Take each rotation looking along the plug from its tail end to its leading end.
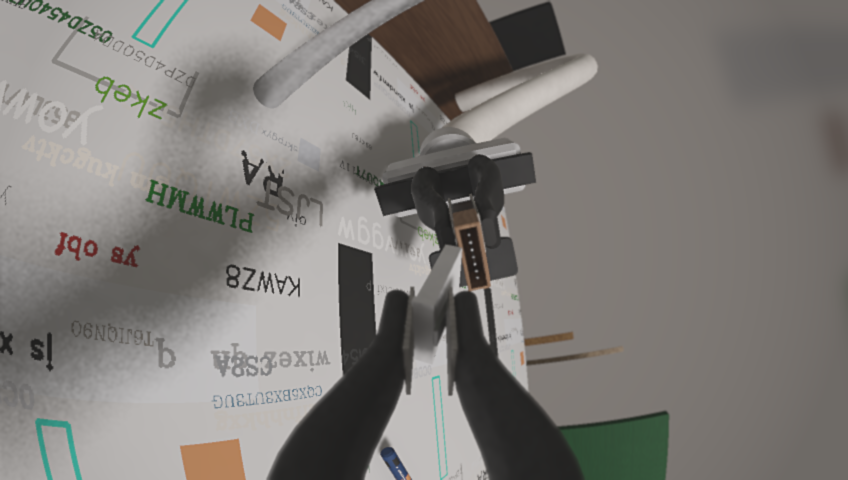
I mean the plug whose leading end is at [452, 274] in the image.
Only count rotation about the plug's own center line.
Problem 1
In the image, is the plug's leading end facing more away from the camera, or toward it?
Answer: away
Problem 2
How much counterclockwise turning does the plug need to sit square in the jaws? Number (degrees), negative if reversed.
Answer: -0.2
